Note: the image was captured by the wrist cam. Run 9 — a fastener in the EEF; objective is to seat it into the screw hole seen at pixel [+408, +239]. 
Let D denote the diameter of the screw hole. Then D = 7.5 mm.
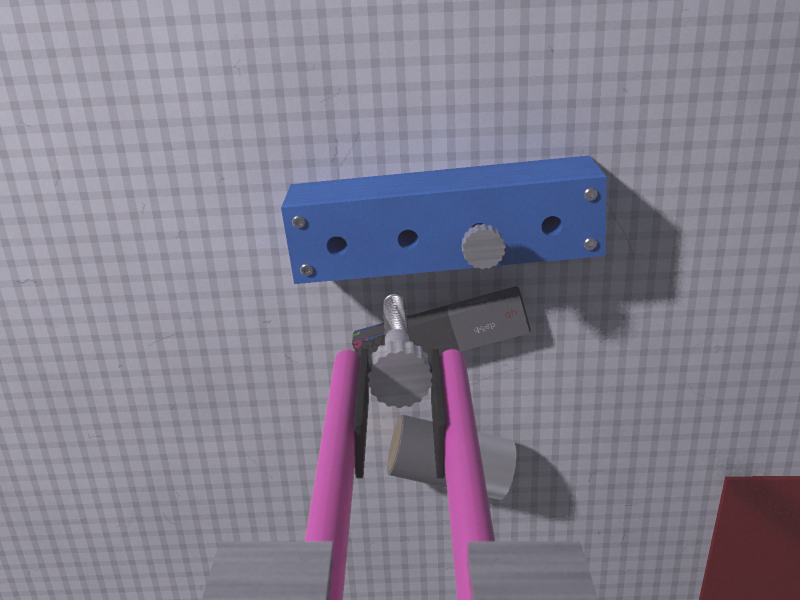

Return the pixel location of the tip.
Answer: (394, 303)
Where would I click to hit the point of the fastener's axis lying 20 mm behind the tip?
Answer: (397, 338)
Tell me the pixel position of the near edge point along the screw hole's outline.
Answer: (408, 229)
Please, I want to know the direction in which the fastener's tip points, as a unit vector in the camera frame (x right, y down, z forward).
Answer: [-0.04, -0.42, 0.91]
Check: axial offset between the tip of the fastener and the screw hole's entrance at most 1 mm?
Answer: no
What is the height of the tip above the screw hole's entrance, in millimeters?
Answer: 74.1
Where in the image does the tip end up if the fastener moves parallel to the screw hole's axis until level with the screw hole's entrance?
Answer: (395, 210)
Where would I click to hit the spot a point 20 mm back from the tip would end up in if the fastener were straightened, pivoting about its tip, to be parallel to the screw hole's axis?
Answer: (393, 340)
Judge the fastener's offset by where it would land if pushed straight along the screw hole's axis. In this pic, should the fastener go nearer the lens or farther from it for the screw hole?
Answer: Farther
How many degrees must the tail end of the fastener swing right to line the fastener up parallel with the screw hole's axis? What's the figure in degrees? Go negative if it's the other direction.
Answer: -2
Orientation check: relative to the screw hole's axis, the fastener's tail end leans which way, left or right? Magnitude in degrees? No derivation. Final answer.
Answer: 2 degrees right
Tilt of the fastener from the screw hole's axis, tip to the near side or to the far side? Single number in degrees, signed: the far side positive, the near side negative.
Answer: 1
